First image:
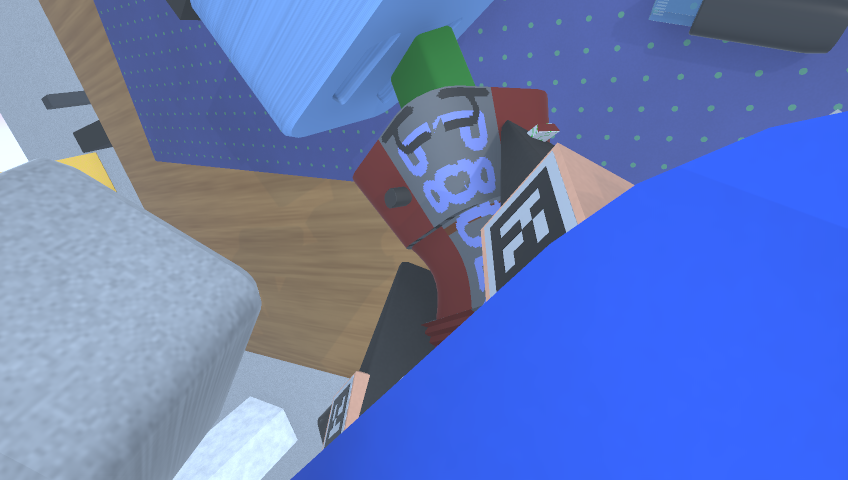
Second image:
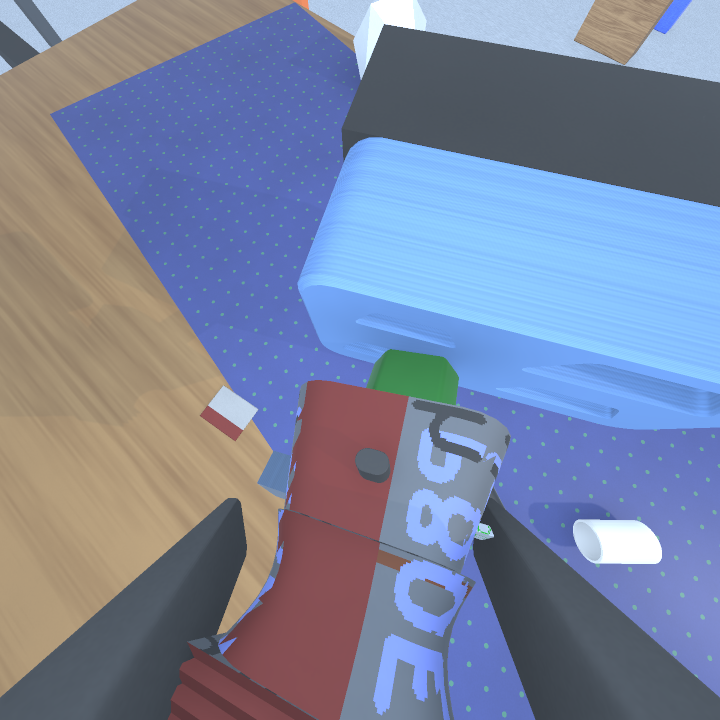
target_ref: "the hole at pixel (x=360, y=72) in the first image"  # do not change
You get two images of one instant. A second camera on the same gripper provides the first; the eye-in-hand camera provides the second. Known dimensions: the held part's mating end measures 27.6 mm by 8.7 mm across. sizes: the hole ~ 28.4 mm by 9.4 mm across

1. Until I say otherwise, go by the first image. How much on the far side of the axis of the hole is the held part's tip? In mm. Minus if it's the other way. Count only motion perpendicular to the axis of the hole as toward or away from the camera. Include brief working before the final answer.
The first image: tip at (414, 58), hole at (360, 72)
The second image: tip at (415, 361), hole at (407, 329)
Let g be the gap along the axis, d the offset away from the first image's camera, and s the offset to the right in the first image
s ≈ 14.4 mm
In the first image it looks 5.9 mm out along the axis: 0.94 g + 0.35 d - 0.02 s = 5.9
In the second image it looks 5.1 mm across the axis (right is positive): -0.56 d + 0.83 s = 5.1
Solving: g = 2.0 mm, d = 12.2 mm
Answer: 12.2
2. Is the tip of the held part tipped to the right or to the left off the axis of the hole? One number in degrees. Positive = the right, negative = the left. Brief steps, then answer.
Tip at (414, 58)
50 mm back along its center line: (474, 216)
If it were straight, that would be at (511, 199)
The difference has a component of 39.8 px to the left
At about 3.58 px/mm, that's 39.8 / 3.58 = 11.1 mm
Its rear end leans asin(11.1 / 50) = 13° that way, so its tip points to the right
Answer: 13
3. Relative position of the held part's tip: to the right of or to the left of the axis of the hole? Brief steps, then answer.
Tip at (414, 58), hole at (360, 72)
Gap along the axis ≈ 2.1 mm
Pushed straight in, it lands at (410, 52)
Its miss has a component of 52.6 px to the right
Scale that way ≈ 3.65 px/mm
Offset = 52.6 / 3.65 = 14.4 mm
Answer: right
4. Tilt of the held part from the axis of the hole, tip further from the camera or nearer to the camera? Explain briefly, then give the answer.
If it were straight, the held part would be seen about 72° from end-on
It's seen about 56° from end-on
Its rear end leans 72 - 56 = 16° nearer to the camera, so its tip points further from the camera
Answer: further
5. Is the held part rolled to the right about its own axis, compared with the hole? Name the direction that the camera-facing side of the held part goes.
no
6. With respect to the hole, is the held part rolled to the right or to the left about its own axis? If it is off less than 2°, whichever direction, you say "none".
left
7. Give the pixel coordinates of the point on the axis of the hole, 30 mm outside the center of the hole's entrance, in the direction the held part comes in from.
(424, 165)
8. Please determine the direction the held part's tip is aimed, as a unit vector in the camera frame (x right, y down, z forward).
[-0.33, -0.93, 0.18]
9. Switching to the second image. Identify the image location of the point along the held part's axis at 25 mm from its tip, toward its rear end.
(398, 432)
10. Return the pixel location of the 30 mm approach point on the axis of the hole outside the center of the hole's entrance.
(378, 444)
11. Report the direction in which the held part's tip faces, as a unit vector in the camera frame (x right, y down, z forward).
[0.31, -0.76, 0.58]
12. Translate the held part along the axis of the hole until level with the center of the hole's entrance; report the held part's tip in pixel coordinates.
(417, 355)
